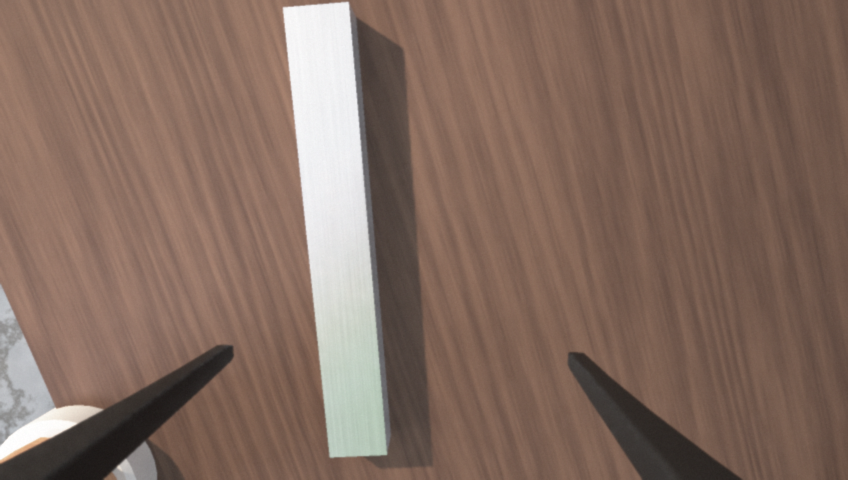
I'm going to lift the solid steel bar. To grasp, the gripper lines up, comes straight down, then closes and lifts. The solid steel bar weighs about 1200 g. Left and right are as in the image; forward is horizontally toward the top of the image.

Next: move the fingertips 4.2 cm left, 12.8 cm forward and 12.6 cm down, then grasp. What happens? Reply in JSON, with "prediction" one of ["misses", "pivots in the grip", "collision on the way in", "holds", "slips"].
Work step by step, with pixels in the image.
Open fingertips: (250, 21) and (424, 21)
Their height above the table: 1.1 cm
Way in: clear.
The fingers overlap it by 0.9 cm from their tips.
Width at the pads: 3.2 cm
Once gripped, the pads press on it head-on.
Weight: about 1200 g
Center of mass: (342, 243), 11.6 cm horizontally from the middle of where it's gripped
That's more twist than the pads can resist.
Answer: {"prediction": "pivots in the grip"}

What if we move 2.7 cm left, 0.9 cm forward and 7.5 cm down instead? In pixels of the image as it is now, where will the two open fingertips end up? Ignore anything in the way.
(251, 264) and (456, 267)

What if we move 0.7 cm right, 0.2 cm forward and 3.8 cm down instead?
(300, 305) and (555, 309)
